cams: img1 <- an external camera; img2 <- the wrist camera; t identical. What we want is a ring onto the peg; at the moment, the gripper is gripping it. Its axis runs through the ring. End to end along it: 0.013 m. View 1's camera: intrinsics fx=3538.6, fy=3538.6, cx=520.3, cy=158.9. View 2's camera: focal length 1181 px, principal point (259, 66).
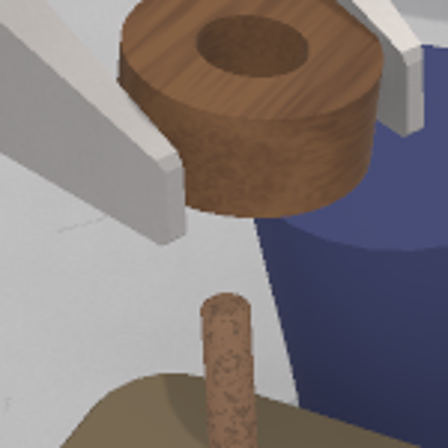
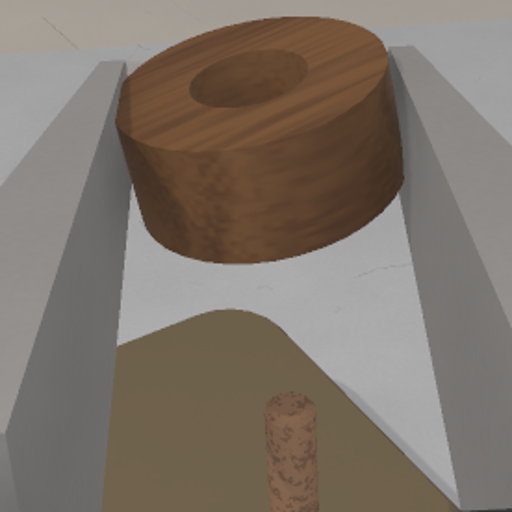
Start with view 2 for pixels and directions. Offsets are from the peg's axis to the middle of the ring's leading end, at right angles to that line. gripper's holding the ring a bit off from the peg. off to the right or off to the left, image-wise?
to the left
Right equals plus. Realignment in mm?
1 mm
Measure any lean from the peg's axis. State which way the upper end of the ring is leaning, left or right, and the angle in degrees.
Left, 9 degrees
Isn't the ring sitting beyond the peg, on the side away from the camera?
Yes
